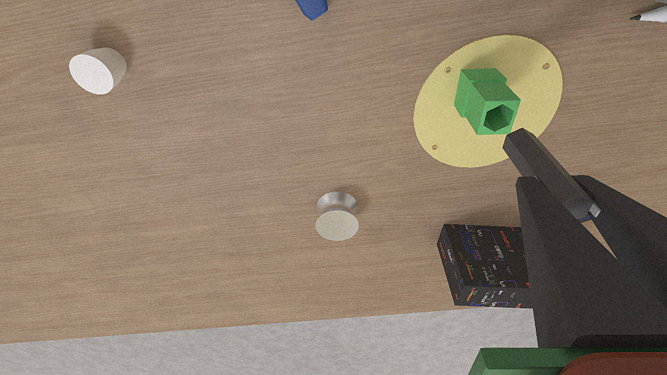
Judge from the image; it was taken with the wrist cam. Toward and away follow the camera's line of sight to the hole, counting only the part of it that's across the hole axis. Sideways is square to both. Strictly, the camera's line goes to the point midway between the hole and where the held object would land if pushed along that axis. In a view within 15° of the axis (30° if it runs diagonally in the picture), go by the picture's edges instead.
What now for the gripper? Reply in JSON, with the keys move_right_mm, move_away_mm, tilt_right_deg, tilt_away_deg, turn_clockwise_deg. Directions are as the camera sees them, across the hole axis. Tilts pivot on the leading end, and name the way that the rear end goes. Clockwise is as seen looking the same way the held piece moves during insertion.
{"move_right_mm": -0.6, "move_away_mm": -0.5, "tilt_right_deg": 0, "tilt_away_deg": 0, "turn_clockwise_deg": 0}
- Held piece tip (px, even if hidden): [517, 140]
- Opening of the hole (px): [498, 118]
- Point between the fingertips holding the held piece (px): [550, 178]
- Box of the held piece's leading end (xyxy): [503, 128, 531, 151]
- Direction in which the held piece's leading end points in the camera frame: [0.01, -0.63, 0.78]
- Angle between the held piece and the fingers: 0 degrees
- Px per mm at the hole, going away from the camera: 1.2
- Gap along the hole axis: 28.3 mm
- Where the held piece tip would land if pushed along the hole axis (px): [499, 118]
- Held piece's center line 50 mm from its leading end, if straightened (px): [560, 194]
